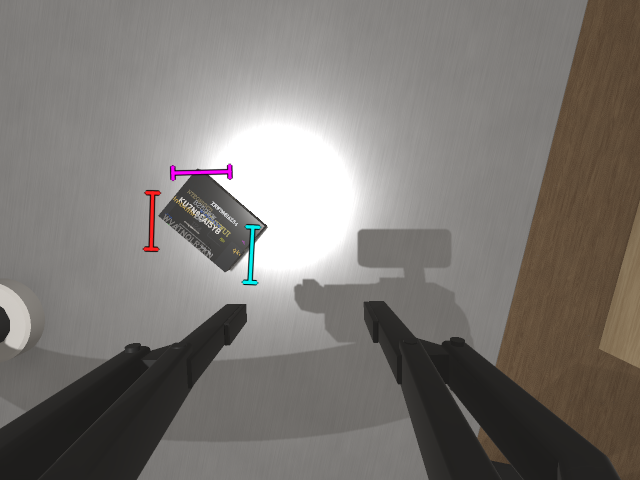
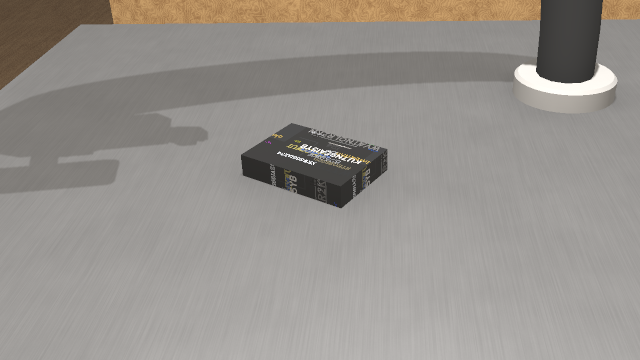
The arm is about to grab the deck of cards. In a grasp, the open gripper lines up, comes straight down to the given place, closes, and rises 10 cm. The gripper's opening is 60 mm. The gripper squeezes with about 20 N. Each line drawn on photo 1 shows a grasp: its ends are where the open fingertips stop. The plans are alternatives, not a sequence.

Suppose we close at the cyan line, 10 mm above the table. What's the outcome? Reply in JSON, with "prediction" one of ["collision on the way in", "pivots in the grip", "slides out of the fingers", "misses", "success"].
{"prediction": "collision on the way in"}

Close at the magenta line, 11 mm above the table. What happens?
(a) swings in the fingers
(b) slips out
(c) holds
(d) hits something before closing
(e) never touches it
b
